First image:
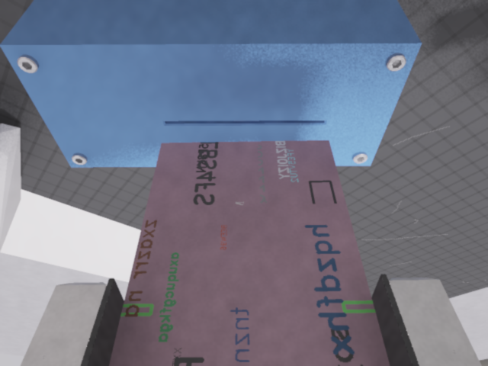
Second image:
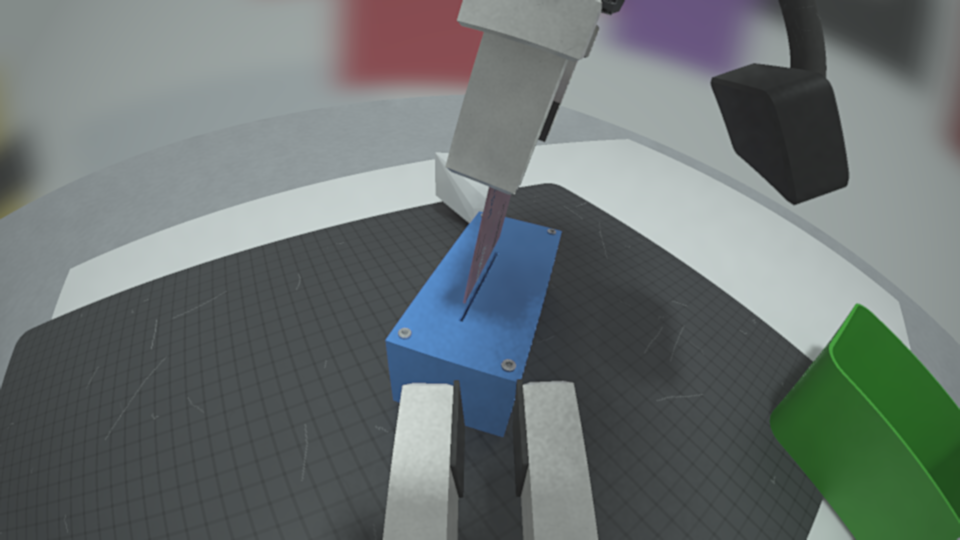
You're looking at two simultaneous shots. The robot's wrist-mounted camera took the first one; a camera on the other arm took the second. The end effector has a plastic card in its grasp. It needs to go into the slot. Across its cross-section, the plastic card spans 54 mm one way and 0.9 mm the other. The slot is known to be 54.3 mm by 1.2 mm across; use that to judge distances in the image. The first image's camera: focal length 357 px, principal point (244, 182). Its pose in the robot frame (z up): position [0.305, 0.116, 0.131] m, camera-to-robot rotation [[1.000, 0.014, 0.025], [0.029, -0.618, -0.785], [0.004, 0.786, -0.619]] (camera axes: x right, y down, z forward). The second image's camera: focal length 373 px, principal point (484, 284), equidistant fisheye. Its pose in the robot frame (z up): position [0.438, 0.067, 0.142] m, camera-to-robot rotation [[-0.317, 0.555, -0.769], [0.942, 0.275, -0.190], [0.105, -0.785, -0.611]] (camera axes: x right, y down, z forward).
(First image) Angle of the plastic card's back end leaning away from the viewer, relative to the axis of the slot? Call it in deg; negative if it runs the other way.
-5.5
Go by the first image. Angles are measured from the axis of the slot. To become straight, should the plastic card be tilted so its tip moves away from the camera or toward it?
It should be tilted so its tip moves toward the camera.
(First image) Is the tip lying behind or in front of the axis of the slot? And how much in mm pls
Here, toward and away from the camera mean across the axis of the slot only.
0.1 mm in front
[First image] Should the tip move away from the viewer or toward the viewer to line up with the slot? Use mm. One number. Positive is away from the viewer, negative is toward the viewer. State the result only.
0.1
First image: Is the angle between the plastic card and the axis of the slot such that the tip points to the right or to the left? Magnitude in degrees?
0.3° left
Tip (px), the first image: (245, 142)
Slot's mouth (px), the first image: (244, 123)
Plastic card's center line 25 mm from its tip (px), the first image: (246, 200)
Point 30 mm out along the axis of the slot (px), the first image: (245, 194)
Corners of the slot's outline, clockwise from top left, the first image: (167, 122), (322, 121), (321, 124), (168, 124)
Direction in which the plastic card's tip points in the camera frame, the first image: [-0.01, -0.72, 0.69]
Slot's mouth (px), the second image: (481, 282)
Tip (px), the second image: (483, 265)
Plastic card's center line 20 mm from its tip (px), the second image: (493, 227)
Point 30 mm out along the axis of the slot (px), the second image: (488, 224)
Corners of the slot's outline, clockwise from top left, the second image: (495, 253), (497, 253), (463, 319), (460, 318)
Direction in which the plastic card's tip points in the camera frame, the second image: [-0.20, 0.75, 0.63]
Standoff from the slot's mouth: 9.2 mm
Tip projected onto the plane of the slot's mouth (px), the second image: (481, 282)
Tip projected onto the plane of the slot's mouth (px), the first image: (244, 122)
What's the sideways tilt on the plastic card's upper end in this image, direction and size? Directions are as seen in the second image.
Right, 5.3°
